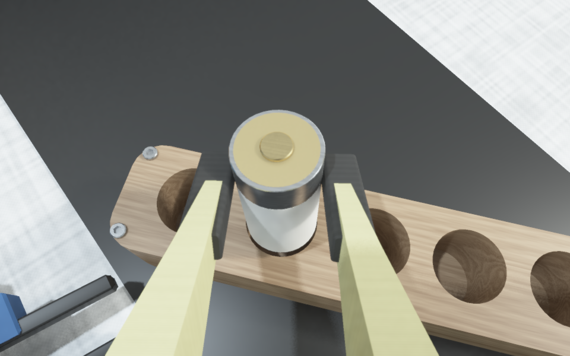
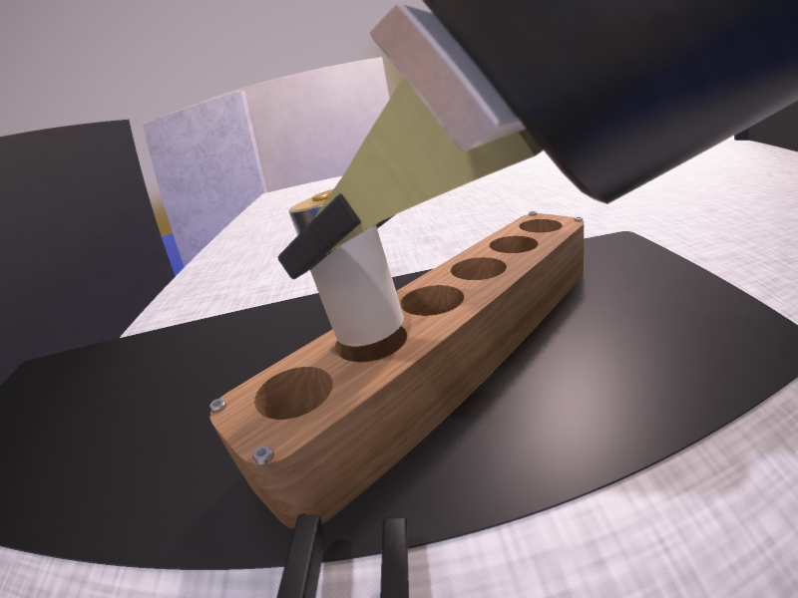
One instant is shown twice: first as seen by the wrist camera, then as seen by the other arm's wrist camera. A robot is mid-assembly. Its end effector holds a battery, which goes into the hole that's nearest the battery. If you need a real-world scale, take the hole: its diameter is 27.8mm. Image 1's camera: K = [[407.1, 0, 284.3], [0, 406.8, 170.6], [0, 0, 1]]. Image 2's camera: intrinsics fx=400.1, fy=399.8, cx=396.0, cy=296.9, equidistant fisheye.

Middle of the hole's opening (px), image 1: x=281, y=221
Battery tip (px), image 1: x=281, y=218
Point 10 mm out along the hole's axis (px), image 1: x=282, y=213
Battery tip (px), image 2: x=369, y=326
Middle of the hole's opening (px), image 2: x=370, y=340
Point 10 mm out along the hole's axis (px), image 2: x=365, y=317
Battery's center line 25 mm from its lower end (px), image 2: x=348, y=265
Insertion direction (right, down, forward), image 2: [0.16, 0.88, 0.44]
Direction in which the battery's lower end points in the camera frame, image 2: [0.26, 0.87, 0.42]
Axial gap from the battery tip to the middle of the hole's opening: 0.6 cm
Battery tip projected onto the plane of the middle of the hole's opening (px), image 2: x=372, y=340
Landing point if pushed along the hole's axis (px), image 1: x=281, y=223
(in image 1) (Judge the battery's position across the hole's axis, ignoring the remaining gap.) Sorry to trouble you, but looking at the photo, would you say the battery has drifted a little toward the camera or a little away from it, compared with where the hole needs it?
toward
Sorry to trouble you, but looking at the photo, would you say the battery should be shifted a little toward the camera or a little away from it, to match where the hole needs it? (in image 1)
away
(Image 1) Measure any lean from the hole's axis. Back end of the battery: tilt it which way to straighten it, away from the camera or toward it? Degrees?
Toward the camera, 5°
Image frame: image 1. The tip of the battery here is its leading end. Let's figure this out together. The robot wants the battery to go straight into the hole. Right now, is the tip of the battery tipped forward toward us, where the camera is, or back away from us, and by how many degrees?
Forward toward us, 5 degrees.
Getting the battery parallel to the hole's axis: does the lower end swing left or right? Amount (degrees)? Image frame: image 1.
3 degrees left
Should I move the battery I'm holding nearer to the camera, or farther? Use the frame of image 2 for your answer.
I should move it farther.
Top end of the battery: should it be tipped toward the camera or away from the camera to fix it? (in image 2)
toward
